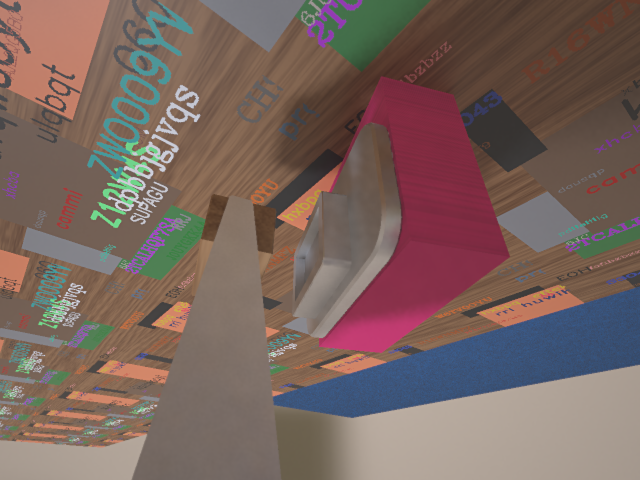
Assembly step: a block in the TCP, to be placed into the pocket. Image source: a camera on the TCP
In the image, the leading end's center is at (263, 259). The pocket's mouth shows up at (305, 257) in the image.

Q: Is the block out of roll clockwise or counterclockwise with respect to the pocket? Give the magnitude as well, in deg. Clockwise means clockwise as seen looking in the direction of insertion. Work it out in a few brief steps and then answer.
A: Across its leading end, its midline runs from (261, 281) to (265, 240)
Matched to the pocket, that would run from (260, 282) to (265, 238)
So it's rolled about 5° counterclockwise
=> counterclockwise, 5 degrees
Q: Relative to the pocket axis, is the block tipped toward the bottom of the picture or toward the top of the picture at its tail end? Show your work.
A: Leading end at (263, 259)
20 mm back along its center line: (212, 249)
If it were straight, that would be at (211, 252)
The difference has a component of 3.3 px toward the top of the picture
At about 2.61 px/mm, that's 3.3 / 2.61 = 1.3 mm
Its tail end leans asin(1.3 / 20) = 4° that way, so its leading end points toward the bottom of the picture
=> up
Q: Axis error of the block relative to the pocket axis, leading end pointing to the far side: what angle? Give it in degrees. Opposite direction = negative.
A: +3
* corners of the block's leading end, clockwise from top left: (276, 211), (272, 253), (251, 303), (255, 264)
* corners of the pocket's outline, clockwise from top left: (318, 207), (318, 257), (294, 302), (296, 257)
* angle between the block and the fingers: 91 degrees
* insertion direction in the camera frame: [0.97, 0.14, 0.20]
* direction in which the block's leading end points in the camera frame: [0.95, 0.21, 0.24]
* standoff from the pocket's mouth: 17.3 mm
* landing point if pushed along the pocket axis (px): (305, 265)
